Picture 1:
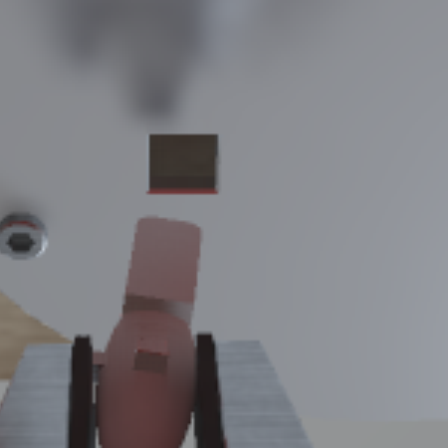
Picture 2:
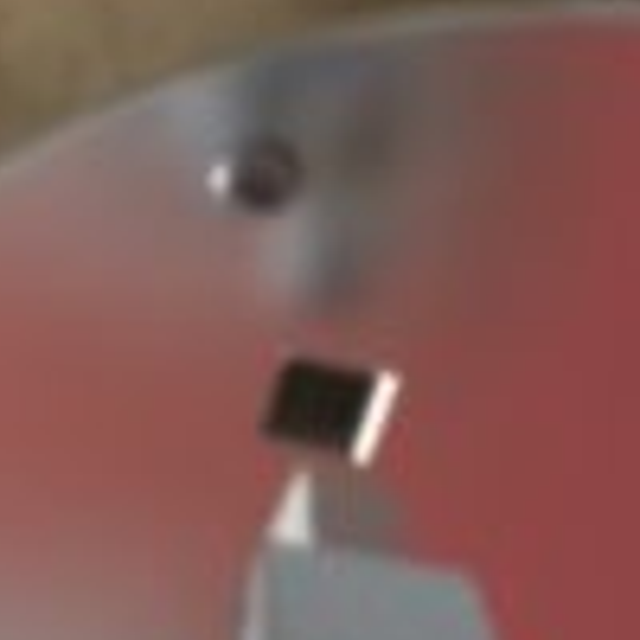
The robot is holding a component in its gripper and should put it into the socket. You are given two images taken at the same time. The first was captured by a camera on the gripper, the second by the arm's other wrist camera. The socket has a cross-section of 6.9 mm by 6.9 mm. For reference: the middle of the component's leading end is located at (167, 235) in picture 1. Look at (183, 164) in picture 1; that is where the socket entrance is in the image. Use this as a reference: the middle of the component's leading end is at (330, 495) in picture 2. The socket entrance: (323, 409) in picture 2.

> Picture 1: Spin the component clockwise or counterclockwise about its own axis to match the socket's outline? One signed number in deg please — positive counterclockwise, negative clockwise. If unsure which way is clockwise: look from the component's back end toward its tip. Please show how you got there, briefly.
Across its tip, its midline runs from (147, 232) to (188, 238)
Matched to the socket, that would run from (147, 233) to (188, 236)
So it's rolled about 6° clockwise
Final answer: 6
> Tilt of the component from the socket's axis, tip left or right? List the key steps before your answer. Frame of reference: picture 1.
Tip at (167, 235)
20 mm back along its center line: (146, 386)
If it were straight, that would be at (174, 387)
The difference has a component of 27.8 px left
At about 12.09 px/mm, that's 27.8 / 12.09 = 2.3 mm
Its back end leans asin(2.3 / 20) = 7° that way, so its tip points right
Final answer: Right
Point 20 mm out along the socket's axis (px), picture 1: (191, 295)
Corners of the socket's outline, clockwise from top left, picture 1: (149, 136), (218, 136), (215, 191), (149, 191)
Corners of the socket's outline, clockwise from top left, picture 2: (287, 358), (387, 380), (358, 457), (261, 437)
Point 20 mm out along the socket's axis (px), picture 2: (328, 615)
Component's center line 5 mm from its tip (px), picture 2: (334, 541)
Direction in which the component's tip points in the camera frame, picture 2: [-0.05, -0.50, 0.87]
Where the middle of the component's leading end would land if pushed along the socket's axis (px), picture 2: (327, 387)
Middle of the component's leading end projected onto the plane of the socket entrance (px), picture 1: (164, 166)
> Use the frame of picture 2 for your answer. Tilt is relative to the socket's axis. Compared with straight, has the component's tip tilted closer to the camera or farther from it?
Farther from the camera.
